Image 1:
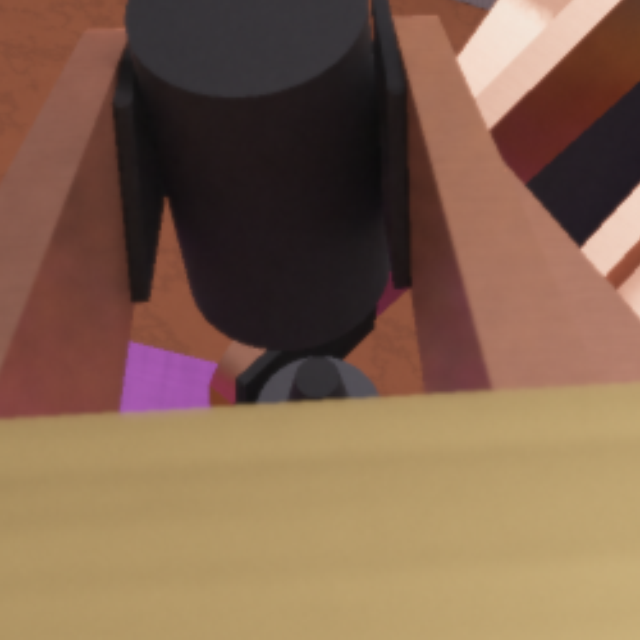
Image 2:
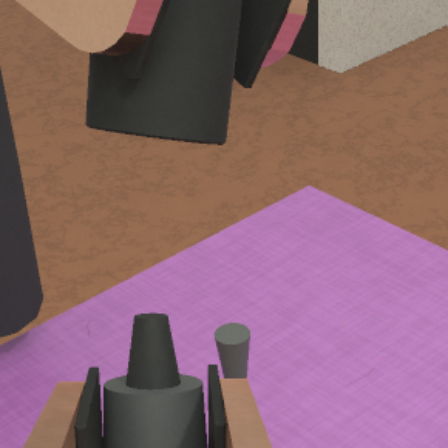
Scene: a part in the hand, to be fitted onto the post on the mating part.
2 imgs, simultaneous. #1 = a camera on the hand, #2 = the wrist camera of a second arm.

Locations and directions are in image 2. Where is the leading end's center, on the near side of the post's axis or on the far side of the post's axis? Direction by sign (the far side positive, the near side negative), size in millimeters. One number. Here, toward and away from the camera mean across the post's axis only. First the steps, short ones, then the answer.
Image 2: leading end at (156, 135), post at (151, 315)
Image 1: leading end at (290, 267), post at (317, 376)
Let g be the gap along the axis, d the offset away from image 2's camera, and s the offset to the right in image 2
s ≈ 1.3 mm
In image 2 it looks 21.3 mm out along the axis: 0.99 g + 0.16 d = 21.3
In image 1 it looks 9.1 mm out along the axis: 0.43 g - 0.66 d + 0.62 s = 9.1
Solving: g = 21.3 mm, d = 1.3 mm
Final answer: 1.3
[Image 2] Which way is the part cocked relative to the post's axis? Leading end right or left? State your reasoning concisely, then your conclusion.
Leading end at (156, 135)
10 mm back along its center line: (164, 45)
If it were straight, that would be at (153, 45)
The difference has a component of 10.9 px right
At about 8.61 px/mm, that's 10.9 / 8.61 = 1.3 mm
Its back end leans asin(1.3 / 10) = 7° that way, so its leading end points left
Final answer: left
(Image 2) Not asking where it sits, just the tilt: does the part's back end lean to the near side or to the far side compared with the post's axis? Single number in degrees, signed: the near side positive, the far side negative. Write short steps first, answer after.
If it were straight, the part would be seen about 91° from end-on
It's seen about 88° from end-on
Its back end leans 91 - 88 = 3° to the near side, so its leading end points to the far side
Final answer: 3
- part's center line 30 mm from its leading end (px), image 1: (247, 13)
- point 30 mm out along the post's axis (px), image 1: (309, 213)
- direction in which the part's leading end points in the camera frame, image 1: [0.04, 0.65, 0.76]
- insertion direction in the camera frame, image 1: [-0.03, 0.55, 0.83]
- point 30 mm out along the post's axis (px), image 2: (141, 57)
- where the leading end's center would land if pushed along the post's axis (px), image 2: (161, 314)
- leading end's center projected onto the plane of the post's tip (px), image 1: (297, 377)
